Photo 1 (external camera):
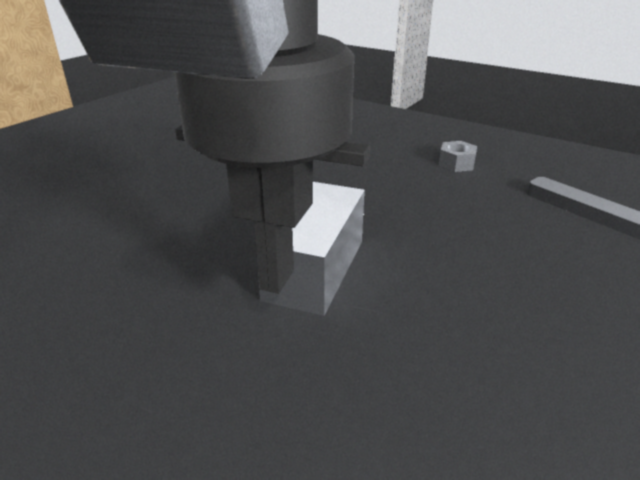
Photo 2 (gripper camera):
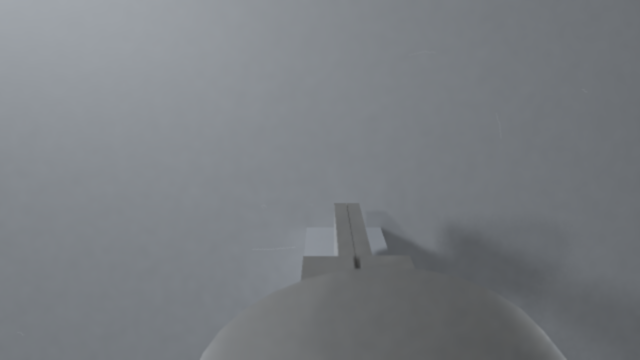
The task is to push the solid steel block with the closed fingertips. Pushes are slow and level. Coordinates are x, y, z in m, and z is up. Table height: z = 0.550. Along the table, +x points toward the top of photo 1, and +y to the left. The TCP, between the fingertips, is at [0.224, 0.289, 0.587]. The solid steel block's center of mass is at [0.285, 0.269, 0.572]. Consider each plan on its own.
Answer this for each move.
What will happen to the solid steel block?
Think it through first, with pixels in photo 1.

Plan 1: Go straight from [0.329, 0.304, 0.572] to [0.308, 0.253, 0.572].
Center of mass: [315, 242]
Path: [267, 209] to [338, 224]
Looking along the push, its line passes 0.028 m left of the center of mass.
Pushing on the left turns it clockwise.
Answer: It slides, and turns clockwise by about 35° (seen from above).

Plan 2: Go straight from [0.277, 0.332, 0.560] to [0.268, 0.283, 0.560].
Center of mass: [315, 242]
Path: [218, 264] to [292, 272]
Looking along the push, its line passes 0.020 m right of the center of mass.
Pushing on the right turns it counterclockwise.
Answer: It slides, and turns counterclockwise by about 20° (seen from above).

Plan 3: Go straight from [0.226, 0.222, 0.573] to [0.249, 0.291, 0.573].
Center of mass: [315, 242]
Path: [397, 299] to [277, 273]
Looking along the push, its line passes 0.041 m left of the center of mass.
Pushing on the left turns it clockwise.
Answer: It slides, and turns clockwise by about 35° (seen from above).

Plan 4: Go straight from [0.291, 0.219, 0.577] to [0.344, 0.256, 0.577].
Center of mass: [315, 242]
Path: [389, 231] to [332, 193]
Looking along the push, its line passes 0.044 m right of the center of mass.
Pushing on the right turns it counterclockwise.
Answer: It slides, and turns counterclockwise by about 30° (seen from above).

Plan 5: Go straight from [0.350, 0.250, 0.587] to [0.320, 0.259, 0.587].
Center of mass: [315, 242]
Path: [340, 177] to [329, 196]
The line of the push goes through the center of mass.
That leaves almost no lever to turn it.
Answer: It slides along with almost no turn.
